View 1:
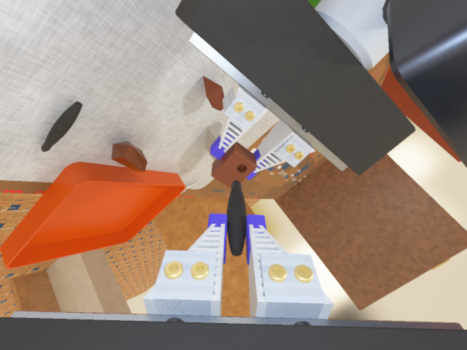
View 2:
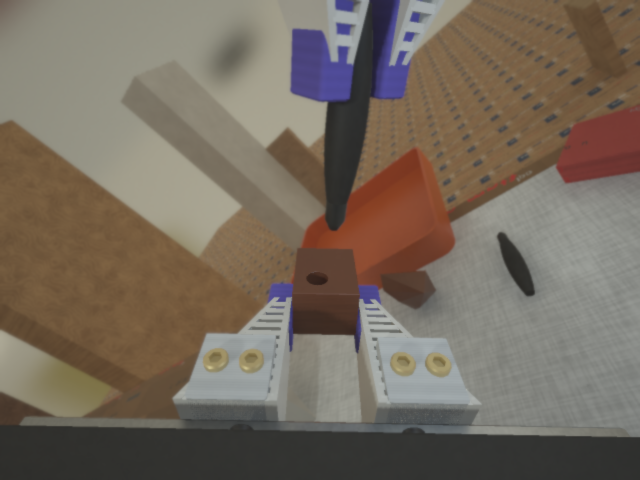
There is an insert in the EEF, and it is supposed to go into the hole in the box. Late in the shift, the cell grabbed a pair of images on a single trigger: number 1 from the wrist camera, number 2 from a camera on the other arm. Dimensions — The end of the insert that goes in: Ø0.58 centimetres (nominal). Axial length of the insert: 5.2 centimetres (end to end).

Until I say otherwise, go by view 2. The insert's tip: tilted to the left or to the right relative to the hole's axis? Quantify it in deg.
3.2° left
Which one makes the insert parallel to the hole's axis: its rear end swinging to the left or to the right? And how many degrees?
3.2° left
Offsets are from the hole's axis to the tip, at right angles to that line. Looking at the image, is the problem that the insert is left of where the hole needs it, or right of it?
It's right of it.
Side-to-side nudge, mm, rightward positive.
-4.2 mm
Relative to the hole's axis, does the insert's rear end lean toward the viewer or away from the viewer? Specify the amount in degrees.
0.7° toward
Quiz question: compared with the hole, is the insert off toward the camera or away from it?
Away from it
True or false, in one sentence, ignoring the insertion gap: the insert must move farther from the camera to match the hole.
False, it must not move farther from the camera.
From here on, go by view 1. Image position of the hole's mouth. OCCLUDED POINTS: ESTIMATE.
[241, 168]
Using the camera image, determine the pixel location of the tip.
[236, 181]
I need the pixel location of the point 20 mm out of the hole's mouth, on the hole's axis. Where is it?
[243, 187]
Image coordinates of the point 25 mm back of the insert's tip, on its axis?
[236, 209]
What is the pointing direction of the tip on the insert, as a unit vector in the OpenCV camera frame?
[0.01, -0.53, 0.85]
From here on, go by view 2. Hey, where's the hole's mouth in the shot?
[317, 278]
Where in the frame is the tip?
[333, 228]
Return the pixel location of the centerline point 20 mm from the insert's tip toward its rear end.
[341, 159]
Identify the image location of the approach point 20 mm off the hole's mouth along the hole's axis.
[318, 219]
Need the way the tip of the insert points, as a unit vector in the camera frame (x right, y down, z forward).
[-0.08, 0.85, 0.52]
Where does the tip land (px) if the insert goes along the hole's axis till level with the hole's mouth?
[331, 275]
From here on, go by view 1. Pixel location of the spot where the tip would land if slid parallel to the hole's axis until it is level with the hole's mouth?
[235, 166]
